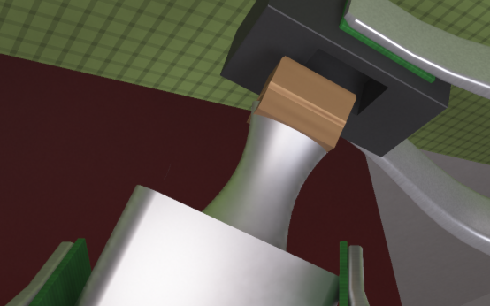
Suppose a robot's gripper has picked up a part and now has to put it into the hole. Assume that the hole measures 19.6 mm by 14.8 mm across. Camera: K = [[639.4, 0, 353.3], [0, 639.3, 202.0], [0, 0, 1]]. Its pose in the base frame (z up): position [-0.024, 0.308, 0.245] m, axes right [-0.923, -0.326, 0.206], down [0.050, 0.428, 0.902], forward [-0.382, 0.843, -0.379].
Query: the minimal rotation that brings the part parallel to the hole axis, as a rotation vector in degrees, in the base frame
[17, -7, -7]

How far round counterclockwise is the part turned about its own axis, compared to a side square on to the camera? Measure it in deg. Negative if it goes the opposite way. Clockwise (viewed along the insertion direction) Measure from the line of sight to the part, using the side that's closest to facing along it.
-8

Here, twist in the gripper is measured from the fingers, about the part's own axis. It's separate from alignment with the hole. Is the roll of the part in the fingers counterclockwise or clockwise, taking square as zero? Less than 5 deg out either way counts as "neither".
clockwise

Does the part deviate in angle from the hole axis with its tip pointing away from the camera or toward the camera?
toward

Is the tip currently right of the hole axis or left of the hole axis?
left

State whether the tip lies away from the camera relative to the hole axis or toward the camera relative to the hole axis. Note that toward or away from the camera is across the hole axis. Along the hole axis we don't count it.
toward

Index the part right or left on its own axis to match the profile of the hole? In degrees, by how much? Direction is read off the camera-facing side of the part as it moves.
6 deg right

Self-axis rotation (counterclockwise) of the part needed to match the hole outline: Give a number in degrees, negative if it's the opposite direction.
-6

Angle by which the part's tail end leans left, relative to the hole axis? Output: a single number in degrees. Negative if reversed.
9

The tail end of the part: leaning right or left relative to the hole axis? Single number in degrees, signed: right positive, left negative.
-9

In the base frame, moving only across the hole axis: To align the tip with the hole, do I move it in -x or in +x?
-x
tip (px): [312, 83]
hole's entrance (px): [339, 84]
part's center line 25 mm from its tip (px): [269, 177]
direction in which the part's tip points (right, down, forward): [0.38, -0.90, 0.23]
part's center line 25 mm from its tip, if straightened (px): [288, 170]
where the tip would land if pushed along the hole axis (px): [316, 70]
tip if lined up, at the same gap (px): [335, 97]
